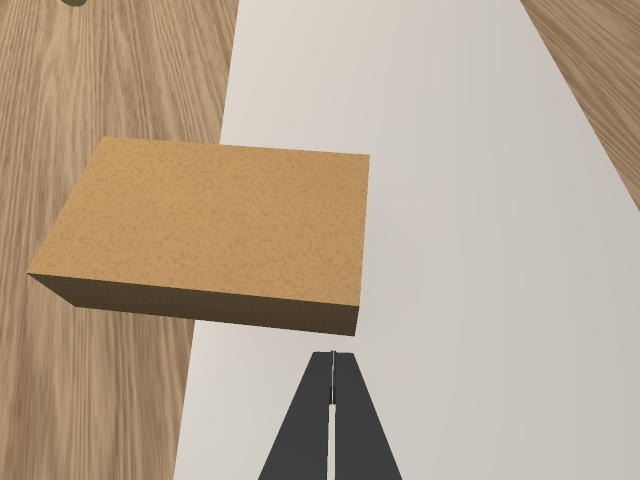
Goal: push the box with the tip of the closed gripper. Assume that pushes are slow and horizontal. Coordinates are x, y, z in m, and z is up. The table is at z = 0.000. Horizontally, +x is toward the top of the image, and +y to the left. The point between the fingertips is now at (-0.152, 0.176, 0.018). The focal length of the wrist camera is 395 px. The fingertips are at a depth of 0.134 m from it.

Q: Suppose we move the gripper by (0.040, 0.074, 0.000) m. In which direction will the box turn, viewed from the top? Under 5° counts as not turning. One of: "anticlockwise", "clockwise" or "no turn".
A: clockwise

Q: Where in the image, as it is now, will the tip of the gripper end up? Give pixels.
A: (145, 258)

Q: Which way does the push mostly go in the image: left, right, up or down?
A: left

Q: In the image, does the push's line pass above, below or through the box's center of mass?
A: Below it

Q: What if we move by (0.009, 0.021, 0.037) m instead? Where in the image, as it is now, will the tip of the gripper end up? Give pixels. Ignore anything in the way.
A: (256, 289)
